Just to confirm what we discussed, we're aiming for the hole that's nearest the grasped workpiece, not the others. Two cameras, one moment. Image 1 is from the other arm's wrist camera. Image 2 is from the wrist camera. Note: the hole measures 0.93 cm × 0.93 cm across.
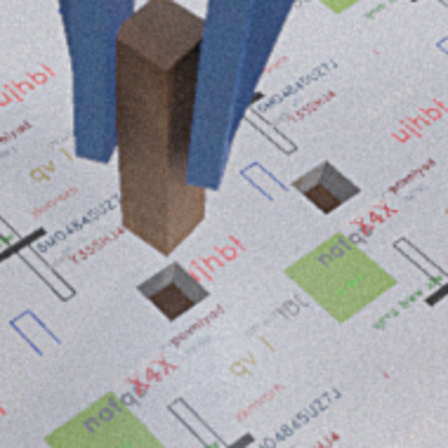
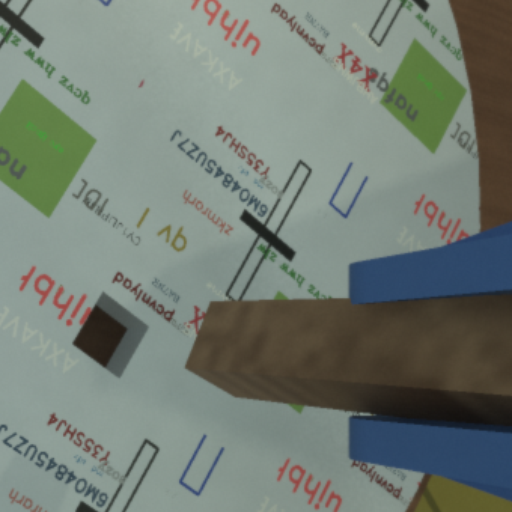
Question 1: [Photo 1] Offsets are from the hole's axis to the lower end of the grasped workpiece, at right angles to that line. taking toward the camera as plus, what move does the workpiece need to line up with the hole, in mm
-3.2 mm

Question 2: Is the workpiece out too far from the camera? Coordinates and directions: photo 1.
No

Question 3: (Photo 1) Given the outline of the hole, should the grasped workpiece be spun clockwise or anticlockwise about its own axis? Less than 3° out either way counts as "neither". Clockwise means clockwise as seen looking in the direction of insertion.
clockwise

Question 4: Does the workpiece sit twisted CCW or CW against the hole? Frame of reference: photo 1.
It sits twisted 9° CCW.

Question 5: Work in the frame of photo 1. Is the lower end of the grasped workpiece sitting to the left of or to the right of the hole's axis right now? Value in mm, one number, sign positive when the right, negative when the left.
-3.2

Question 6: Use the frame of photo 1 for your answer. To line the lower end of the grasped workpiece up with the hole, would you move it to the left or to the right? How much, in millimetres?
right, 3.2 mm

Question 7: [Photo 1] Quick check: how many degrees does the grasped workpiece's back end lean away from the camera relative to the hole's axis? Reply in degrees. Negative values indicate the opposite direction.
-5

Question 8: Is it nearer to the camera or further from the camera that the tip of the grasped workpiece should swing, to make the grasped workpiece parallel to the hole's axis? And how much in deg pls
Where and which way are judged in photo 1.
nearer, 5°

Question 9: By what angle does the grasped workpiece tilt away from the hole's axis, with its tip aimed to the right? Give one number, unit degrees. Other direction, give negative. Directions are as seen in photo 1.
5

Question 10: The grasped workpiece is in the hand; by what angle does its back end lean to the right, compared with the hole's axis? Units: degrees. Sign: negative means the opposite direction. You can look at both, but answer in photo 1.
-5

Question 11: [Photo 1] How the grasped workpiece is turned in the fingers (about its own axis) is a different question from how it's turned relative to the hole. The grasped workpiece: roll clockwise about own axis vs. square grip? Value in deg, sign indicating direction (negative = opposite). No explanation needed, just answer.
24
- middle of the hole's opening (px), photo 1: (173, 290)
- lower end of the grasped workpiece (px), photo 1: (163, 222)
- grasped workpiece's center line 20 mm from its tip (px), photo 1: (162, 139)
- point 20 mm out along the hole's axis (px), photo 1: (185, 215)
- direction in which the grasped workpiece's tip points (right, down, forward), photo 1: [0.07, 0.42, 0.91]
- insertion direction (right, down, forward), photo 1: [-0.02, 0.49, 0.87]
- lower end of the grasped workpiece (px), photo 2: (222, 349)
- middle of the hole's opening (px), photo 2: (111, 335)
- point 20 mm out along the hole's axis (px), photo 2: (191, 327)
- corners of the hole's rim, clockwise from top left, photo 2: (102, 291), (149, 326), (119, 378), (71, 343)
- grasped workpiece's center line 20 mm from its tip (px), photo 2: (360, 356)
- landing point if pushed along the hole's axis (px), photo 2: (132, 353)
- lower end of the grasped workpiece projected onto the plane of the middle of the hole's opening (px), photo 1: (152, 303)

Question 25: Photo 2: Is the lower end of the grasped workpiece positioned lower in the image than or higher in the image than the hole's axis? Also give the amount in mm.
lower, 3.0 mm

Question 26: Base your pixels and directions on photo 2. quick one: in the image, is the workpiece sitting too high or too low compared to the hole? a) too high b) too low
b
